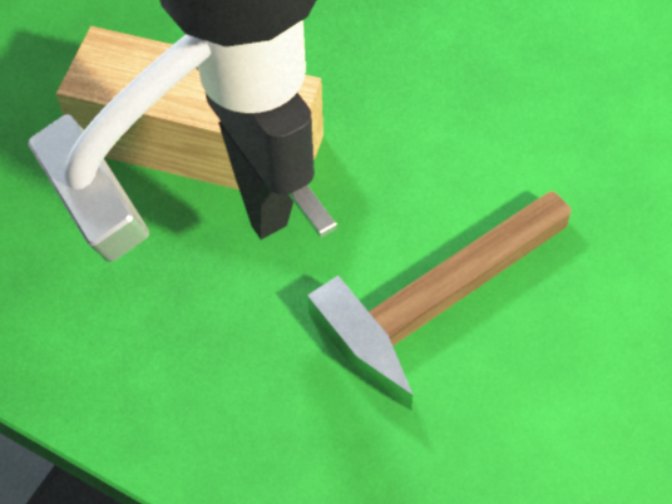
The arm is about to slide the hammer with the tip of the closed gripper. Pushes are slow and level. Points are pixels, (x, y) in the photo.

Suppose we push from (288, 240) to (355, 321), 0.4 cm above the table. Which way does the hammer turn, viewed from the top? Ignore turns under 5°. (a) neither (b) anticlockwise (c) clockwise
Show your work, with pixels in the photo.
In the photo, it goes mostly down.
The center of mass is at (369, 329). Projected to the push's height, it's at (369, 334).
The push's line passes through the center of mass.
Pushing down, through the center of mass, slides it with almost no turn.
Answer: a
